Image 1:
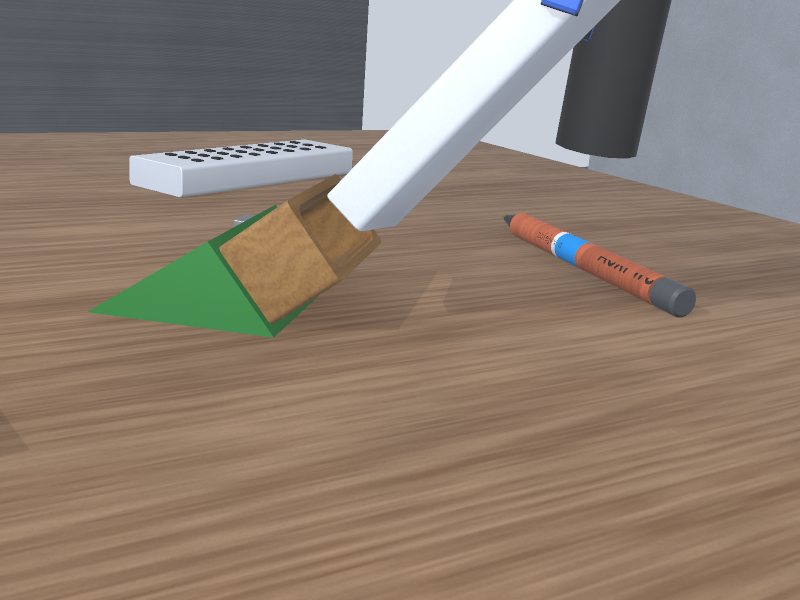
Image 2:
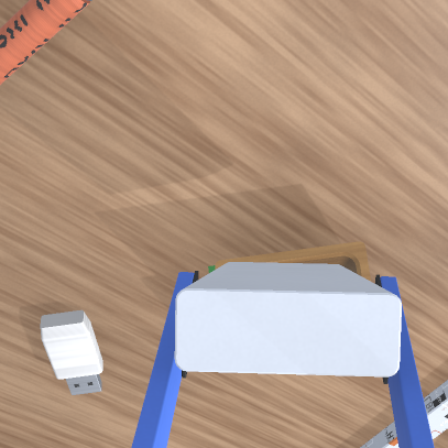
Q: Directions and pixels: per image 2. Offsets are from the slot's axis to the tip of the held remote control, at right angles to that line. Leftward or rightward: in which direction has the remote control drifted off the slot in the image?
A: Leftward

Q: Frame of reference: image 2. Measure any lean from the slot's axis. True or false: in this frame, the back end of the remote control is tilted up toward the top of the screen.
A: False

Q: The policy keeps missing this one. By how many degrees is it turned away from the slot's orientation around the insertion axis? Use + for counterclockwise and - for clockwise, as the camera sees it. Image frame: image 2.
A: -9°

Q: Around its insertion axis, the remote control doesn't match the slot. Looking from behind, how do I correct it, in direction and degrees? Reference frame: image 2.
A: Counter-clockwise by 9°

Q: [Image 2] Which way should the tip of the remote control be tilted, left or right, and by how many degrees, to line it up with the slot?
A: Left, 2 degrees

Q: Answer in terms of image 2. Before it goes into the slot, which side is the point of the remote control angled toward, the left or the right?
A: It's angled toward the right.

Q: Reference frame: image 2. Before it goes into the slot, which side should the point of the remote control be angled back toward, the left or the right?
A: It should be angled back toward the left.
